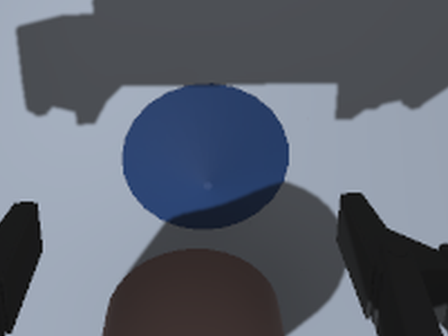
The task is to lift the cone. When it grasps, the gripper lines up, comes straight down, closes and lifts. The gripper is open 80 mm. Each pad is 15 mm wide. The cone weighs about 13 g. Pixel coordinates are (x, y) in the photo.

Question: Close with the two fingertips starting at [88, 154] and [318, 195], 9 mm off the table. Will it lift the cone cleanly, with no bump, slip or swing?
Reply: No
